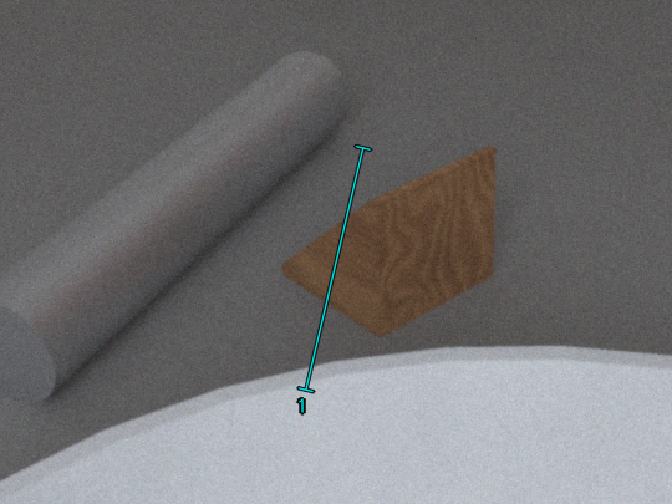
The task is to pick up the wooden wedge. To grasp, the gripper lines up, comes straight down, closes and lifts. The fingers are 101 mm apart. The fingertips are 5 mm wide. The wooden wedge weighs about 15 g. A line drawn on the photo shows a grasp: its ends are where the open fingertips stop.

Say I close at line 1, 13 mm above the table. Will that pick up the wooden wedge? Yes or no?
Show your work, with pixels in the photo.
Open fingertips: (305, 389) and (363, 148)
Way in: clear.
The fingers overlap it by 12 mm from their tips.
They meet a corner or a slope.
That's too steep for friction to hold.
Answer: No
